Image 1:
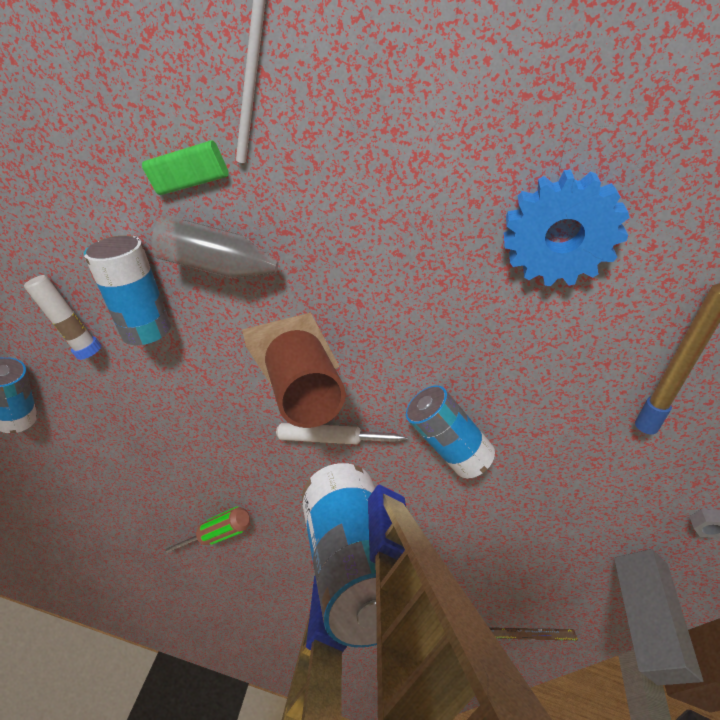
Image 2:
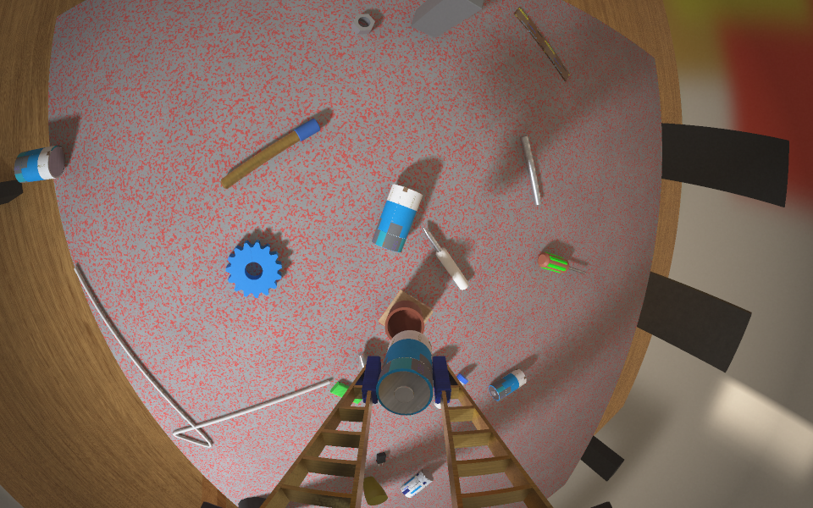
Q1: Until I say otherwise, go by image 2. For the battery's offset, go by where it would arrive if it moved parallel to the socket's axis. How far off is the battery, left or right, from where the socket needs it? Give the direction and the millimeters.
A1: 5 mm right
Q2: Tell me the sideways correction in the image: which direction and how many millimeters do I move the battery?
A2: Left, 5 mm
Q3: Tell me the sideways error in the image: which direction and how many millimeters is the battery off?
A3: Right, 5 mm
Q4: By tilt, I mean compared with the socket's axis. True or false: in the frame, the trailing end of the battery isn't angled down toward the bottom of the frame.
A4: False
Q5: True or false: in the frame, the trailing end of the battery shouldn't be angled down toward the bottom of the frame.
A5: True
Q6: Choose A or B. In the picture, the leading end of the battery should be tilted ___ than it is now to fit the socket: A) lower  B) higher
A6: A
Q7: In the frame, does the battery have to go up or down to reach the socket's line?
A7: It has to go up in the frame.
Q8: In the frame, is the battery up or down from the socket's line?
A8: It's down from the line in the frame.
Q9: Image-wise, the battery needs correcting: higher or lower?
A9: Higher
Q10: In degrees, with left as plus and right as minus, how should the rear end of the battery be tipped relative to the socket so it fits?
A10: -3°
